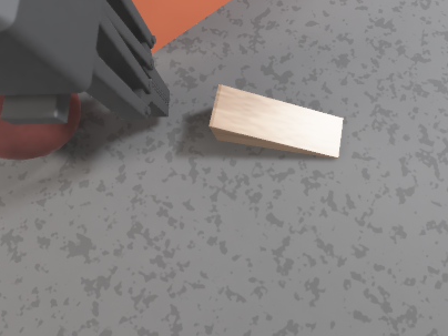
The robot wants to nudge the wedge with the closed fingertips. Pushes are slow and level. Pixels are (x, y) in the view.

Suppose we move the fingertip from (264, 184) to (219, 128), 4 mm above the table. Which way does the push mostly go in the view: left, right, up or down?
up

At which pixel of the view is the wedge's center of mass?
(263, 122)

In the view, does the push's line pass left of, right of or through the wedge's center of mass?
Left of it

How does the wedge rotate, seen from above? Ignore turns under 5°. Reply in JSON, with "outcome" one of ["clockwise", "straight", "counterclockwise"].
{"outcome": "clockwise"}
